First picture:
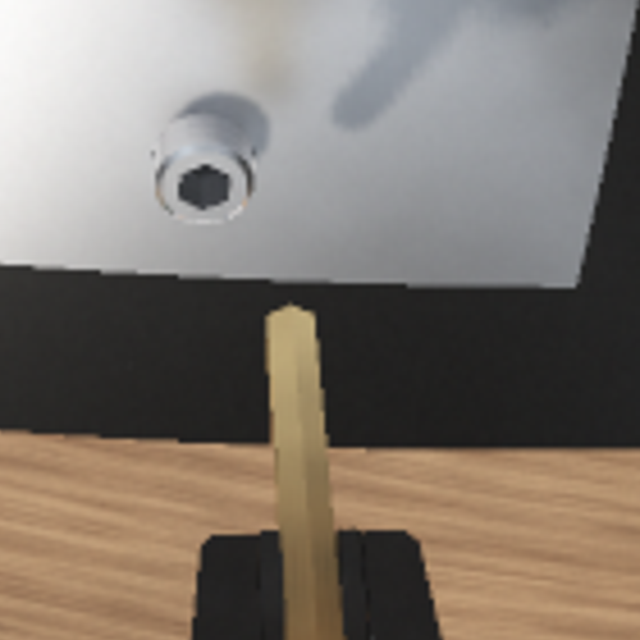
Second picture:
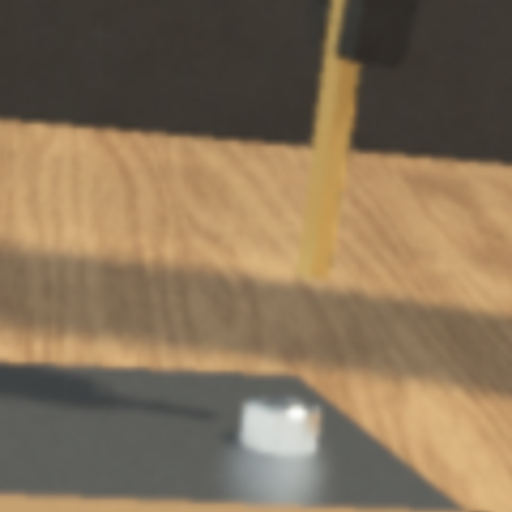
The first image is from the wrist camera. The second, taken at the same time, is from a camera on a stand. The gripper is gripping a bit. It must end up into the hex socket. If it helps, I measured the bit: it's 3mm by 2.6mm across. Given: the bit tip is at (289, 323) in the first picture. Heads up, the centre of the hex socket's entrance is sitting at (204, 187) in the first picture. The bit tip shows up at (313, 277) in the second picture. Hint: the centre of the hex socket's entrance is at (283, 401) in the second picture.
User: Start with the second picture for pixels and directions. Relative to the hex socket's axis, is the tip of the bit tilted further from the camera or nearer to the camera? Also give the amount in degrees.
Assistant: 0 degrees

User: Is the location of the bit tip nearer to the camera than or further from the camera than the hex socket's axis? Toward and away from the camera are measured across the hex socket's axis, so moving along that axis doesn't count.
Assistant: further

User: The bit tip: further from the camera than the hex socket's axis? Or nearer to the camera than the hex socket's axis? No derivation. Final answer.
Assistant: further

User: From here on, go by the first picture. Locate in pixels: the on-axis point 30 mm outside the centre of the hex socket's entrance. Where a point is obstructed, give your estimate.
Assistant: (211, 546)

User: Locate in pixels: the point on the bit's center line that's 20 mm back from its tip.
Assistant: (309, 577)

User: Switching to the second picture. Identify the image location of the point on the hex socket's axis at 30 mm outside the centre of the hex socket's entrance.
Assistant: (334, 26)

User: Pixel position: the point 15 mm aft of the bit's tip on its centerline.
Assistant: (338, 92)

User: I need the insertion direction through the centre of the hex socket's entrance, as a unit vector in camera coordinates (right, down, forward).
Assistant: [-0.08, 0.95, 0.30]

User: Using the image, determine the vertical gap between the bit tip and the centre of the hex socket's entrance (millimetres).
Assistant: 9 mm

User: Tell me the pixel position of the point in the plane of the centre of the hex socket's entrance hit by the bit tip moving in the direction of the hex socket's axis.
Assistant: (298, 387)

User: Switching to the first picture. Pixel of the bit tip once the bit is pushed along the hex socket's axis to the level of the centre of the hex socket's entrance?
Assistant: (282, 228)

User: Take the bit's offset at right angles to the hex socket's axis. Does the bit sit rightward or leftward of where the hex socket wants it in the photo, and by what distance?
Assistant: Rightward, 4 mm

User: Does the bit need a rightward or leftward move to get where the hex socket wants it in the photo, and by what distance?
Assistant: Leftward, 4 mm
